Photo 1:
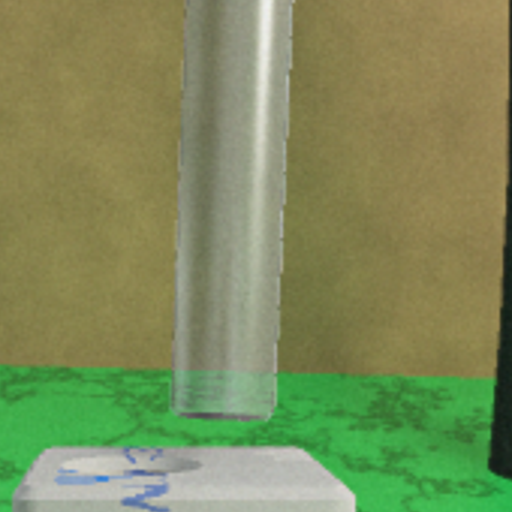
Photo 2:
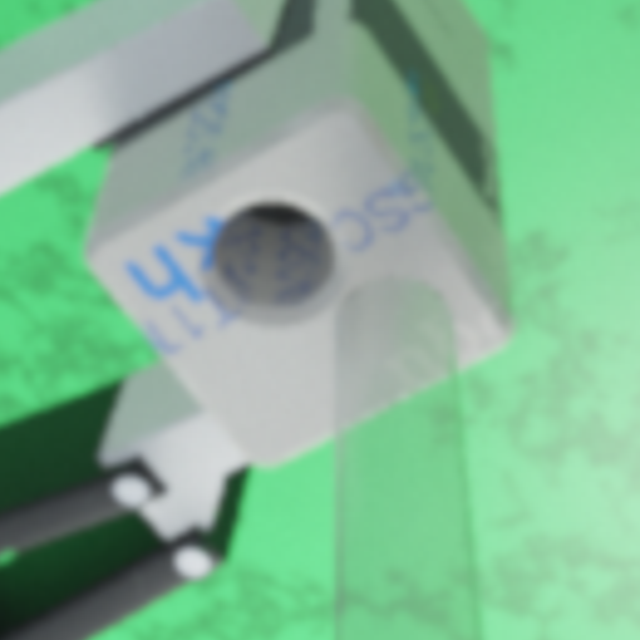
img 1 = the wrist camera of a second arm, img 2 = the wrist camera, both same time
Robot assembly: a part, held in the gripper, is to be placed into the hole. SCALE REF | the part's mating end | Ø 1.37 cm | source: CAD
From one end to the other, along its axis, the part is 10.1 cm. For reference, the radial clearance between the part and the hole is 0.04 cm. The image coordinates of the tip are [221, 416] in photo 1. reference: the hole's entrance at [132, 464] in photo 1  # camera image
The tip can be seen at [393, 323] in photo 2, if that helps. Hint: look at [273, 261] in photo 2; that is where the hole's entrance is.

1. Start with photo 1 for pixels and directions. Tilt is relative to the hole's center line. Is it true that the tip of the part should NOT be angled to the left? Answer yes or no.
yes
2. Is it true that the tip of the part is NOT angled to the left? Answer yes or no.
no
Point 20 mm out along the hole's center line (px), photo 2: [262, 354]
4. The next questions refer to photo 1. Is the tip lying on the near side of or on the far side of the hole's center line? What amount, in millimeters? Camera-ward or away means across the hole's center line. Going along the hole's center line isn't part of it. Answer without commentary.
9.5 mm to the far side
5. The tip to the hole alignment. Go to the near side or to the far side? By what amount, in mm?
9.5 mm to the near side
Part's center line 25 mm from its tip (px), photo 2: [399, 453]
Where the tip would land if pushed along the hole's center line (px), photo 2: [393, 300]
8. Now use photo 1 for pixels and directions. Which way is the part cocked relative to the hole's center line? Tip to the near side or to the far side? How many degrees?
1° to the near side
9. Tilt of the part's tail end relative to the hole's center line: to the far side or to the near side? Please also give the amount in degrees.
1° to the far side
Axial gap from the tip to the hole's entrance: 5.1 mm
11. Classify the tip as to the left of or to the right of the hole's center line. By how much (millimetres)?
11.4 mm right
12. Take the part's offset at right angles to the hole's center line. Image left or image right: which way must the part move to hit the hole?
Image left
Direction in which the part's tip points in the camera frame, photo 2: [-0.02, -0.56, 0.83]
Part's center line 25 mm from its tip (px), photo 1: [229, 224]
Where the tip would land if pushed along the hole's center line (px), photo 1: [221, 455]
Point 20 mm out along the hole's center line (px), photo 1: [132, 303]
